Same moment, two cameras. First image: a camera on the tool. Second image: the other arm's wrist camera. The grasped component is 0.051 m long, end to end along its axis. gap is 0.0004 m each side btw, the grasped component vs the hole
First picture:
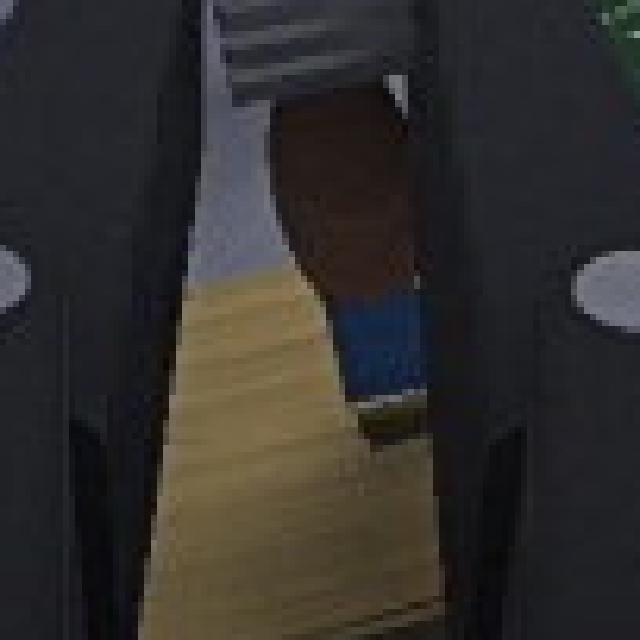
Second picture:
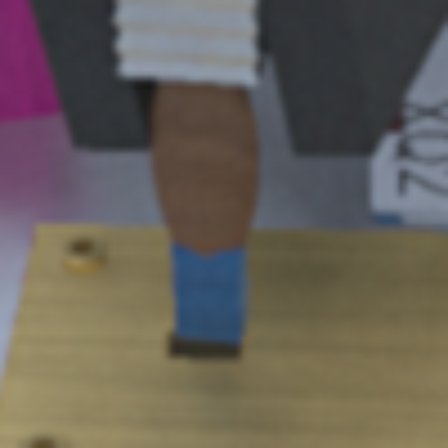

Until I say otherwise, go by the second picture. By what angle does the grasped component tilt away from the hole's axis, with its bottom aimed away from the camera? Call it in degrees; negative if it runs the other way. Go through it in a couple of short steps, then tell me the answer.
Bottom at (212, 328)
30 mm back along its center line: (200, 42)
If it were straight, that would be at (200, 42)
The difference has a component of 0.0 px towards the camera
At about 7.13 px/mm, that's 0.0 / 7.13 = 0.0 mm
Its upper end leans asin(0.0 / 30) = 0° that way
Final answer: 0

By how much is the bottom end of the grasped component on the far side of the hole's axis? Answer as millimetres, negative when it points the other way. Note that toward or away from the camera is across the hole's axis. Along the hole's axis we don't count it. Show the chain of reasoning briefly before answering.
The second picture: bottom at (212, 328), hole at (204, 343)
The first picture: bottom at (386, 382), hole at (410, 417)
Let g be the gap along the axis, d the offset away from the second picture's camera, and s the offset to the right in the second picture
s ≈ 0.8 mm
In the second picture it looks 1.3 mm out along the axis: 0.75 g + 0.66 d = 1.3
In the first picture it looks 2.8 mm out along the axis: 0.69 g - 0.7 d - 0.2 s = 2.8
Solving: g = 2.9 mm, d = -1.3 mm
Final answer: -1.3
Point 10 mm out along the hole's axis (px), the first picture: (391, 320)
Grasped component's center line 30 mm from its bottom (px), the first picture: (319, 43)
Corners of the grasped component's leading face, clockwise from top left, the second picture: (183, 313), (248, 319), (241, 343), (175, 336)
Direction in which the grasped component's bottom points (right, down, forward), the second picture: [0.08, 0.71, 0.70]
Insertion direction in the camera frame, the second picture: [0.08, 0.71, 0.70]
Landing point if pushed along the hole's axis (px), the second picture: (213, 352)
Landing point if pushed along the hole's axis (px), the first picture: (391, 409)

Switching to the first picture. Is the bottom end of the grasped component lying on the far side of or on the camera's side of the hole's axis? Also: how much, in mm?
Far side, 1.1 mm

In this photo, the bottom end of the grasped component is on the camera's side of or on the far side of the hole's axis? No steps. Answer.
Far side
